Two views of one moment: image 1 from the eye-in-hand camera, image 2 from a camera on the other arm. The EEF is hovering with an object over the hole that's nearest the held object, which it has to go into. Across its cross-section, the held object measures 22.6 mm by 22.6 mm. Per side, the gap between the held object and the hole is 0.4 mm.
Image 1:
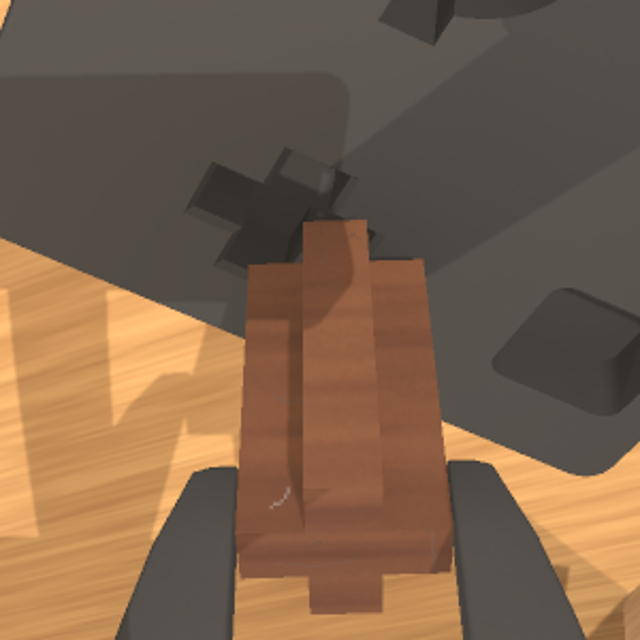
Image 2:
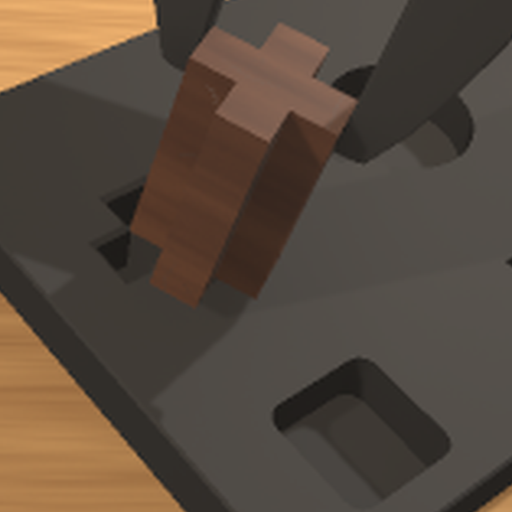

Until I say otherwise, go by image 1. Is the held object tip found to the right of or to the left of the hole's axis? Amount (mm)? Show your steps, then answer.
Tip at (336, 283), hole at (283, 224)
Gap along the axis ≈ 5.3 mm
Pushed straight in, it lands at (341, 254)
Its miss has a component of 62.4 px right
Scale that way ≈ 7.44 px/mm
Offset = 62.4 / 7.44 = 8.4 mm
=> Right, 8.4 mm

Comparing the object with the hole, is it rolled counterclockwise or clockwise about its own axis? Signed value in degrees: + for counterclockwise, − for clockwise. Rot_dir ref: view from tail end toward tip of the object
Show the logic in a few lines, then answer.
Across its tip, its midline runs from (250, 286) to (422, 281)
Matched to the hole, that would run from (257, 258) to (413, 308)
So it's rolled about 26° counterclockwise
=> +26

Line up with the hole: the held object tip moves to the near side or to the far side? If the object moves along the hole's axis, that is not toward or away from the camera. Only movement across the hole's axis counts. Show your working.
Image 1: tip at (336, 283), hole at (283, 224)
Image 2: tip at (202, 248), hole at (168, 232)
Let g be the gap along the axis, d the offset away from image 1's camera, and s the offset to the right in image 1
s ≈ 8.4 mm
In image 1 it looks 6.0 mm out along the axis: 0.71 g + 0.7 d - 0.03 s = 6.0
In image 2 it looks -1.6 mm out along the axis: 0.68 g - 0.65 d - 0.35 s = -1.6
Solving: g = 5.3 mm, d = 3.5 mm
=> Near side

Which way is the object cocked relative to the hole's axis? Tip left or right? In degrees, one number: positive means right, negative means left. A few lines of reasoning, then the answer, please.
Tip at (336, 283)
30 mm back along its center line: (342, 485)
If it were straight, that would be at (304, 484)
The difference has a component of 38.1 px right
At about 9.02 px/mm, that's 38.1 / 9.02 = 4.2 mm
Its tail end leans asin(4.2 / 30) = 8° that way, so its tip points left
=> -8

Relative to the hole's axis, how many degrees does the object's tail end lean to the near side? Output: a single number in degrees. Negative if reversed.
+2
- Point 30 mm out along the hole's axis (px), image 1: (242, 410)
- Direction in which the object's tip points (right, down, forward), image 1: [-0.01, -0.55, 0.84]
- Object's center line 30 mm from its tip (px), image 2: (257, 120)
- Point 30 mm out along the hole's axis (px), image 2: (190, 97)
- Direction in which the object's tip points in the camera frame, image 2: [-0.24, 0.62, 0.75]
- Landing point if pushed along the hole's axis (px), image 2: (198, 269)
